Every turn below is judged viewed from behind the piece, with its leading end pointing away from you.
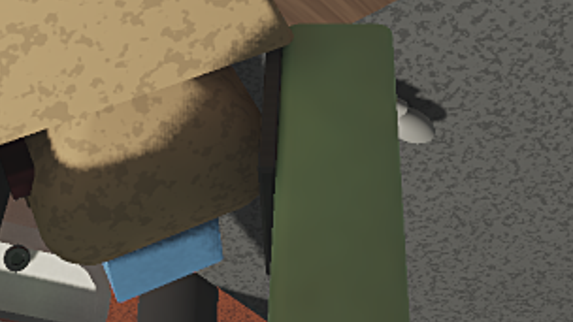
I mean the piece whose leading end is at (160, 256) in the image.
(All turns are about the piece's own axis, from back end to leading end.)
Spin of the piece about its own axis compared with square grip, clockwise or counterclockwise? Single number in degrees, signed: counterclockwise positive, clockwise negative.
+27

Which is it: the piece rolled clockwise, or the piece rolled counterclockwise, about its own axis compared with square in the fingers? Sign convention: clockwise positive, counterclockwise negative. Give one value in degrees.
-27
